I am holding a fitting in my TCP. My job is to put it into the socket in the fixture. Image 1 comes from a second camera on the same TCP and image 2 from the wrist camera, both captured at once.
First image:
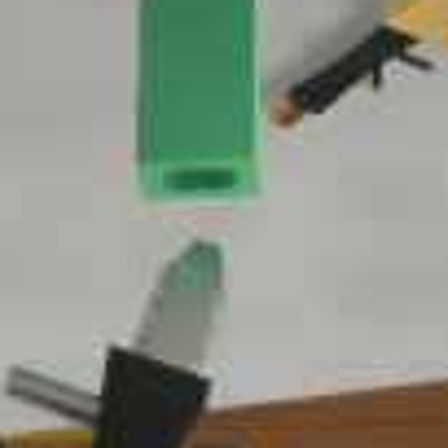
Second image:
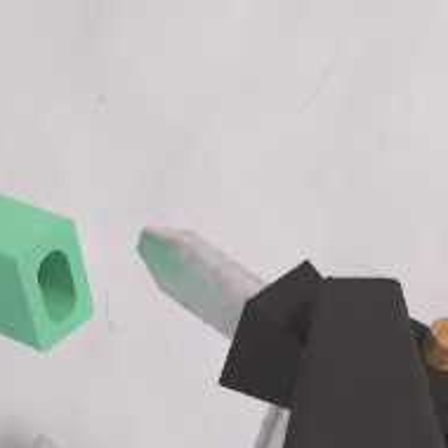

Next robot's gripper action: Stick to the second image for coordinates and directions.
Tilt the fitting's tail end 14° toward the top of the picture and 13° to the near side, pivoting on its tip. Twist it 9° counterclockwise, as seen from its tail end. Move the fitting 7.9 mm toward the bottom of the picture and 7.7 mm to the near side. Then push it straight in.
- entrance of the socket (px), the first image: (198, 179)
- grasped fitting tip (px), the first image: (208, 246)
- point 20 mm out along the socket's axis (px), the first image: (196, 360)
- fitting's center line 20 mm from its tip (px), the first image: (146, 408)
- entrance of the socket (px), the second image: (57, 287)
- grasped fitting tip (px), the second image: (143, 238)
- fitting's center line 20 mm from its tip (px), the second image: (289, 341)
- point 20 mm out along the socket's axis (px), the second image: (208, 346)
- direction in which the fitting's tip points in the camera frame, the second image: [-0.77, -0.57, 0.27]
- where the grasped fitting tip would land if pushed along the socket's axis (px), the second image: (127, 232)
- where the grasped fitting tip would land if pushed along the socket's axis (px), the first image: (208, 226)
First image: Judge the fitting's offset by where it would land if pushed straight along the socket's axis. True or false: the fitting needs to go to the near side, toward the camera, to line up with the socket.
True
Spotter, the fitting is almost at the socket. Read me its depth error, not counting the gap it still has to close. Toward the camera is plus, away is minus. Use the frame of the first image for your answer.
-11.0 mm
